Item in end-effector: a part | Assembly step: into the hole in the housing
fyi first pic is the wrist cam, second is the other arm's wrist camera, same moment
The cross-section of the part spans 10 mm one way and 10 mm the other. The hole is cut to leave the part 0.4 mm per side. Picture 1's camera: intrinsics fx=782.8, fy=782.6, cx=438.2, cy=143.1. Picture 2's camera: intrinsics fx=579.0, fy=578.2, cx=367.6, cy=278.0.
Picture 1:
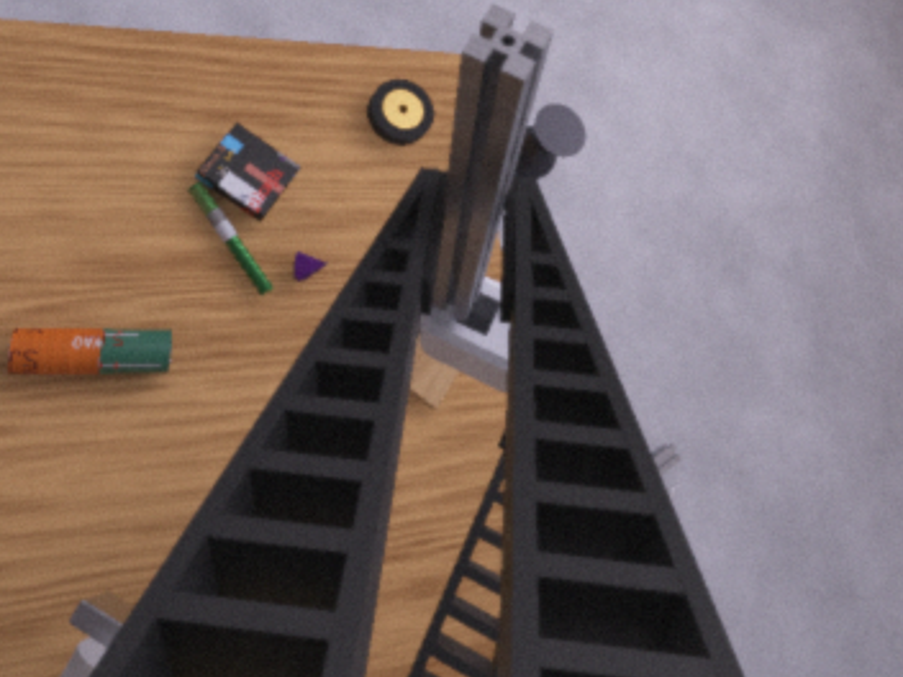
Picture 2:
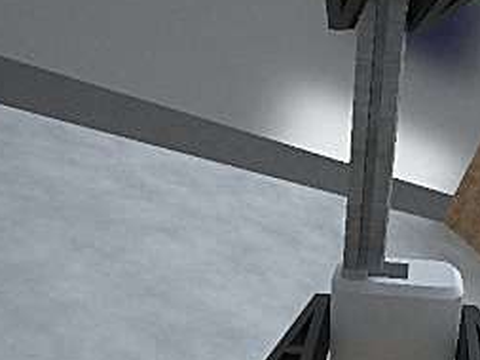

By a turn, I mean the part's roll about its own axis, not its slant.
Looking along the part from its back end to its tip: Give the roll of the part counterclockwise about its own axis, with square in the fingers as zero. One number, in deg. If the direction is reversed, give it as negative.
-22
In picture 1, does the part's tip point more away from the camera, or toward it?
away
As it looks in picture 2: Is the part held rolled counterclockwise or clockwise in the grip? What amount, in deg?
clockwise, 22 degrees
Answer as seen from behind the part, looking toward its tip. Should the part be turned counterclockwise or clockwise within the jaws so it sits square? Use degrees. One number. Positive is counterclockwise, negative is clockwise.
22
